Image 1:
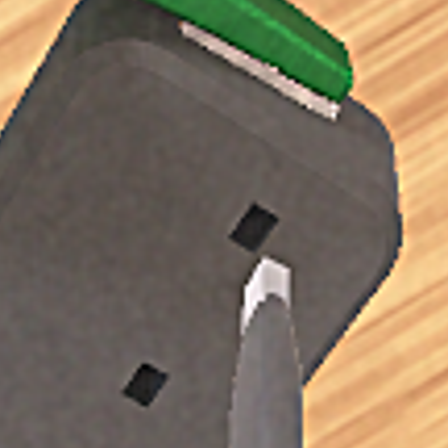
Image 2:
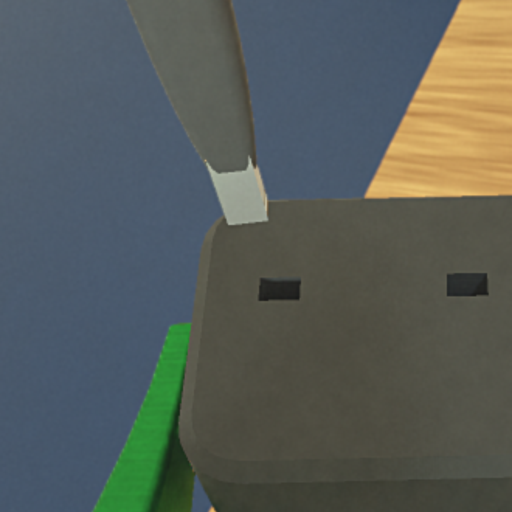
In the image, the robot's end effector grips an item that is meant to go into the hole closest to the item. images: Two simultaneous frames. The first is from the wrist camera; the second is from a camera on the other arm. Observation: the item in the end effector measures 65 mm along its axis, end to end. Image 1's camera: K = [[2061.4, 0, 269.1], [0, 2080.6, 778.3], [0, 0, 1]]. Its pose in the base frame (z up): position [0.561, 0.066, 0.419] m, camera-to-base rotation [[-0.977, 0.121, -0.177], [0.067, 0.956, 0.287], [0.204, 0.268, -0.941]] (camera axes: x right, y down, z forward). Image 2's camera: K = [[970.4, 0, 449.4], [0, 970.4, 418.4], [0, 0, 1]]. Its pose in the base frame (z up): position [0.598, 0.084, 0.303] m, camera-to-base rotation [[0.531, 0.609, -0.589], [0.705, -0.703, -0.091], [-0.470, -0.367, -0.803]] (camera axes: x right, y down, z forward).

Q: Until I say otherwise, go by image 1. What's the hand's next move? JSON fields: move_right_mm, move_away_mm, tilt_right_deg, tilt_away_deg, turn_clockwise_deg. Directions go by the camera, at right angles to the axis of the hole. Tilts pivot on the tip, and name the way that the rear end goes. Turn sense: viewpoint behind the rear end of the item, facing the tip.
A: {"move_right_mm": -1.0, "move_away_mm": 0.8, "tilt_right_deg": 0, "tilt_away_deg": 2, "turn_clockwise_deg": 6}
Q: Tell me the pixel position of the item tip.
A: [266, 279]
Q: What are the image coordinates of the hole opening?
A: [254, 228]
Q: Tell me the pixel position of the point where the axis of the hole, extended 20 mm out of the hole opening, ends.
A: [252, 348]
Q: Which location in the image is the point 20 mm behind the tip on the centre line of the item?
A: [265, 404]
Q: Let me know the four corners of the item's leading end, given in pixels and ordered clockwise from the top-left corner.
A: [263, 255], [288, 268], [268, 303], [244, 291]
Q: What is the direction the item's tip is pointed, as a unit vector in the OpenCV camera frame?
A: [0.00, -0.64, 0.77]
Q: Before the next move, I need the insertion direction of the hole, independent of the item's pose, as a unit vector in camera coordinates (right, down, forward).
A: [0.00, -0.67, 0.75]
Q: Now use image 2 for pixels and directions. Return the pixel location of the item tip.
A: [248, 213]
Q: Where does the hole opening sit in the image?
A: [279, 288]
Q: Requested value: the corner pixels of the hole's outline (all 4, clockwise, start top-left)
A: [260, 277], [301, 276], [299, 299], [258, 300]
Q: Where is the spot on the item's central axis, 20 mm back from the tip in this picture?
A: [188, 24]
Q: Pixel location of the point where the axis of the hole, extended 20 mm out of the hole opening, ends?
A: [240, 135]
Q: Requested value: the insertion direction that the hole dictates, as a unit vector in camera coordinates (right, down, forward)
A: [0.00, 0.49, 0.87]
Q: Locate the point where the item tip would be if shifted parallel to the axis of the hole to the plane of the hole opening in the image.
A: [267, 285]
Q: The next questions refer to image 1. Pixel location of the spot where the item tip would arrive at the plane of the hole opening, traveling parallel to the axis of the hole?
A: [266, 220]
